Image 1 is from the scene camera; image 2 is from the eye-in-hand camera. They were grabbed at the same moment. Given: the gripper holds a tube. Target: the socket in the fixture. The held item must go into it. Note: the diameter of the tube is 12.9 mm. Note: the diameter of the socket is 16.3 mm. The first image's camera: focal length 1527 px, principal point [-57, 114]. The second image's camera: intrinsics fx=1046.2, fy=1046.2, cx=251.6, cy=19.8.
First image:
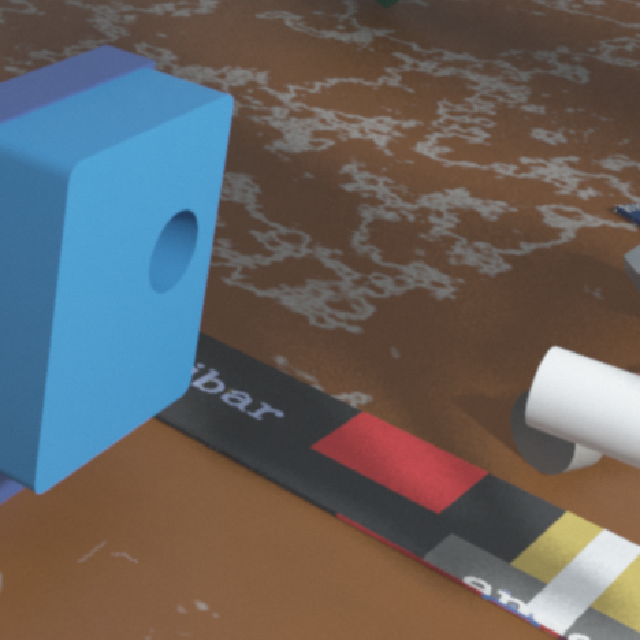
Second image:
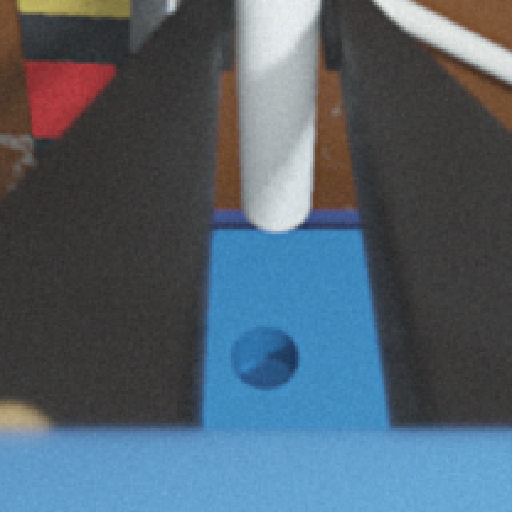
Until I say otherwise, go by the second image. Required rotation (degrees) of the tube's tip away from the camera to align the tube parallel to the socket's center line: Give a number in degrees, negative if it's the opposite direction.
-1.5
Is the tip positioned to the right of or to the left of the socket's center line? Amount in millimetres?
right, 1.5 mm
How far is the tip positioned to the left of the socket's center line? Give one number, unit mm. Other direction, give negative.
-1.5
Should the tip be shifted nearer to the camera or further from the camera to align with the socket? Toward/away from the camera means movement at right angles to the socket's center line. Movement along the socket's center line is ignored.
further
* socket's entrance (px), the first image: [174, 251]
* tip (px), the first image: [542, 386]
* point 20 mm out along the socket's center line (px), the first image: [271, 290]
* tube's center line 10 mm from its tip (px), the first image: [608, 410]
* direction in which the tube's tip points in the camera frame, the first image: [-0.77, -0.26, 0.58]
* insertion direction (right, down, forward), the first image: [-0.76, -0.29, 0.58]
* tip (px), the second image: [276, 201]
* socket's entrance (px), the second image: [265, 357]
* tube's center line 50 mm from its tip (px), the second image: [277, 19]
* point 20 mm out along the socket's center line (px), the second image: [265, 314]
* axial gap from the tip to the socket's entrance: 67.8 mm
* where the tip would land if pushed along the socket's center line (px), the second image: [271, 369]
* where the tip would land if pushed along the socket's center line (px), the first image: [172, 238]
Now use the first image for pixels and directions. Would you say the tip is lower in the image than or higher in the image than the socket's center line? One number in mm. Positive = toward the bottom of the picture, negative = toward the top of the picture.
-2.1
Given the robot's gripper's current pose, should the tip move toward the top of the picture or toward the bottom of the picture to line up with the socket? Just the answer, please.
down
